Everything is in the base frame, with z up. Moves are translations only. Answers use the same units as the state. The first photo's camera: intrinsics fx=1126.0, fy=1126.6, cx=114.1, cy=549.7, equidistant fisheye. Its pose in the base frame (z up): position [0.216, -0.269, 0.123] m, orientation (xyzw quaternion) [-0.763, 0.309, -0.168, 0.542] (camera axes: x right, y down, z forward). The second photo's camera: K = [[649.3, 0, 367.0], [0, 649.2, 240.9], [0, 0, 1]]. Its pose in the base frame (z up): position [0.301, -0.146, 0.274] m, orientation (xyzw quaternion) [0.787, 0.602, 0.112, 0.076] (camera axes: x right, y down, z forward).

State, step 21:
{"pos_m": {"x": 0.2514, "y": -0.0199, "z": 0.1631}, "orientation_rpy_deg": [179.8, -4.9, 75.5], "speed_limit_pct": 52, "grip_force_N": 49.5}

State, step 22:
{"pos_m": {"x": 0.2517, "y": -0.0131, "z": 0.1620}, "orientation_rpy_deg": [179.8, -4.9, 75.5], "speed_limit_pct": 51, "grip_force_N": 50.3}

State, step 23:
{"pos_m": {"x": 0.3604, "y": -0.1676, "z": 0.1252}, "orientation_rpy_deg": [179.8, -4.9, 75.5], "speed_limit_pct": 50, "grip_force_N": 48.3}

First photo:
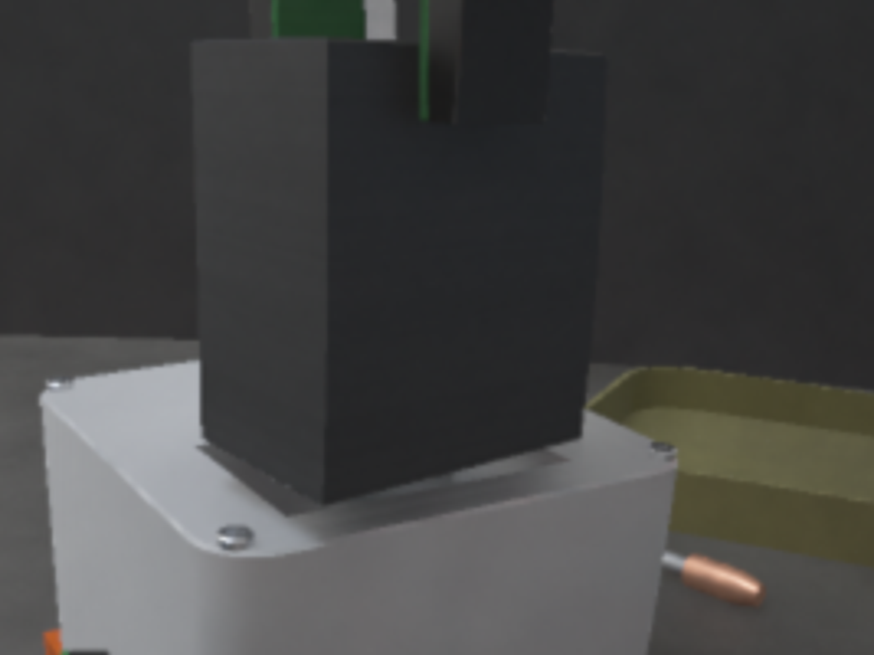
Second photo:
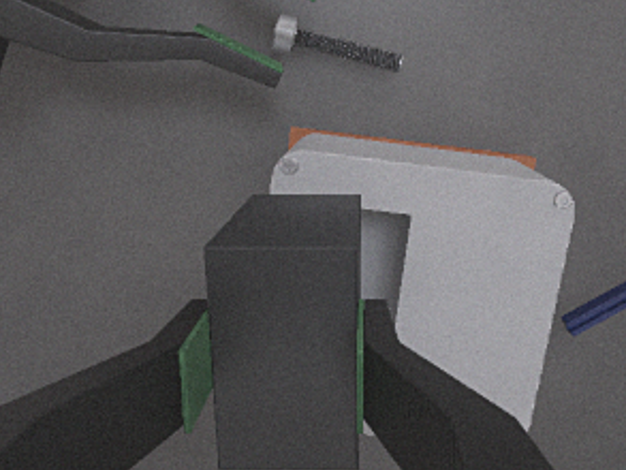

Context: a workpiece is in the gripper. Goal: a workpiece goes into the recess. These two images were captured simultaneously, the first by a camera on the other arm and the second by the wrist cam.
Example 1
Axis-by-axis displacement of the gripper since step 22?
{"x": 0.1087, "y": -0.1545, "z": -0.0368}
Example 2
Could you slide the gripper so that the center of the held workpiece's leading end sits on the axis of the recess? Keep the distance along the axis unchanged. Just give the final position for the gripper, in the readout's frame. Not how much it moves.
{"x": 0.3704, "y": -0.1579, "z": 0.1262}
